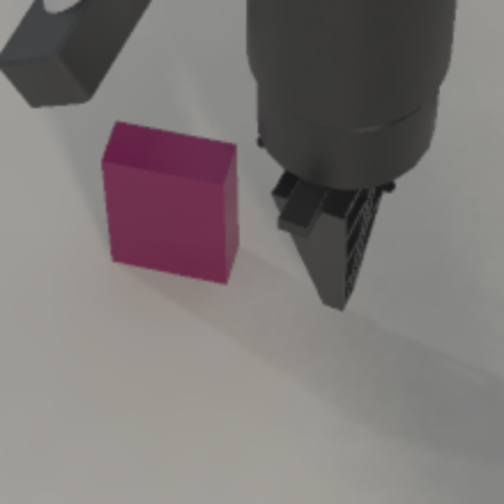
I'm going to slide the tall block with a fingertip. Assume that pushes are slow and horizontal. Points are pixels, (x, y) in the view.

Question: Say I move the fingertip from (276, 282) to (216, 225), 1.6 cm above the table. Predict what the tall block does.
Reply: It slides, and turns counterclockwise by about 10° (seen from above).
